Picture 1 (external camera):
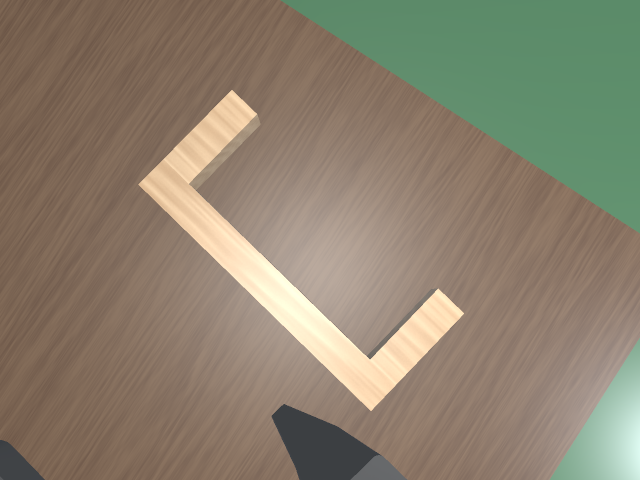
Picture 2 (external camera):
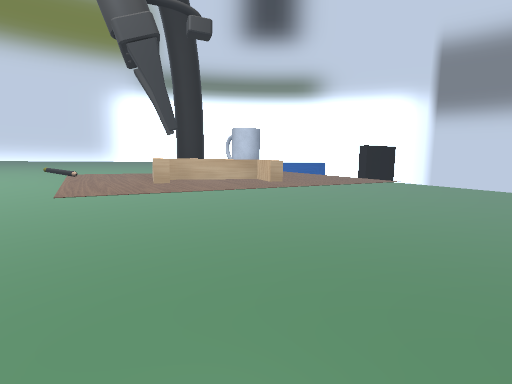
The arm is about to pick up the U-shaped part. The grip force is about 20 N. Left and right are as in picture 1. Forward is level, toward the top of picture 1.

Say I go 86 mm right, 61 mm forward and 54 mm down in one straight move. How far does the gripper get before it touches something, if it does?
About 82 mm
